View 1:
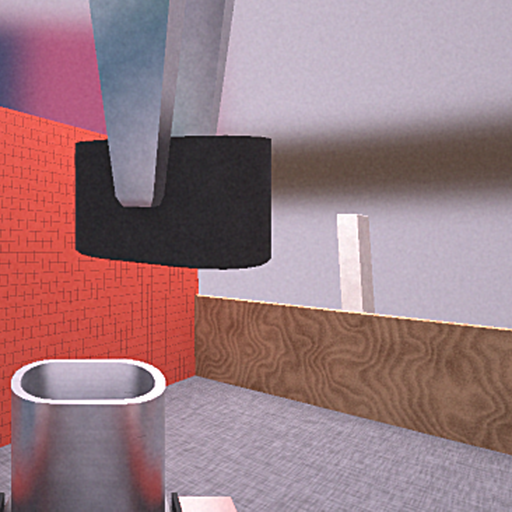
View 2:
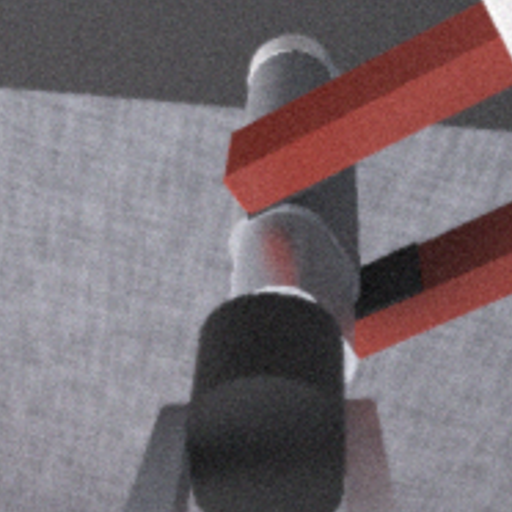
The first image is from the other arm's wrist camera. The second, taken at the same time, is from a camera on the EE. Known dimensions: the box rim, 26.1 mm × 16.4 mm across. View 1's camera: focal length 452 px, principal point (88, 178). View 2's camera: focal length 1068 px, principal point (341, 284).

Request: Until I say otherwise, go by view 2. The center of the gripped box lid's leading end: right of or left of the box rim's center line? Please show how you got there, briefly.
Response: Leading end at (272, 373), box rim at (293, 344)
Gap along the axis ≈ 22.6 mm
Pushed straight on, it lands at (278, 281)
Its miss has a component of 17.9 px left
Scale that way ≈ 5.97 px/mm
Offset = 17.9 / 5.97 = 3.0 mm
So: left

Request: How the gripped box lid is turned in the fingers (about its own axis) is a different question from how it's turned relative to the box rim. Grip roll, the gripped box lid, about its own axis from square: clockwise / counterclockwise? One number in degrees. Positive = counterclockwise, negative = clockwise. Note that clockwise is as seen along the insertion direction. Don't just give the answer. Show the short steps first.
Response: Across its leading end, its midline runs from (201, 373) to (343, 373)
Square in the fingers, that would run from (201, 375) to (343, 371)
So it's rolled about 2° clockwise
So: -2

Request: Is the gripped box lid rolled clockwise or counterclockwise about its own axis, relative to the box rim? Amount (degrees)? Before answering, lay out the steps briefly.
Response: Across its leading end, its midline runs from (201, 373) to (343, 373)
Matched to the box rim, that would run from (213, 399) to (334, 345)
So it's rolled about 31° clockwise
So: 31° clockwise

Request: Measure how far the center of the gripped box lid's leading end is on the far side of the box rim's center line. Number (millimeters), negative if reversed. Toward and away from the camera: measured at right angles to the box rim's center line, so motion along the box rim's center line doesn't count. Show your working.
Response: View 2: leading end at (272, 373), box rim at (293, 344)
View 1: leading end at (168, 252), box rim at (88, 378)
Let g be the gap along the axis, d the offset away from view 2's camera, and s the offset to the right in view 2
s ≈ -3.0 mm
In view 2 it looks 4.4 mm out along the axis: 0.65 g + 0.76 d + 0.01 s = 4.4
In view 1 it looks 18.5 mm out along the axis: 0.91 g + 0.23 d - 0.34 s = 18.5
Solving: g = 22.6 mm, d = -13.5 mm
So: -13.5
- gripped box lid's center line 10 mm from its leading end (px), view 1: (168, 190)
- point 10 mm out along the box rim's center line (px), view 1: (88, 320)
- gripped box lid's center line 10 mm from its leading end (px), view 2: (269, 421)
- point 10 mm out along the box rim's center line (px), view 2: (291, 383)
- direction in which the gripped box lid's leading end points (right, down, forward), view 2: [-0.01, -0.60, 0.80]
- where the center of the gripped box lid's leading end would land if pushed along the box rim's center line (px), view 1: (167, 393)
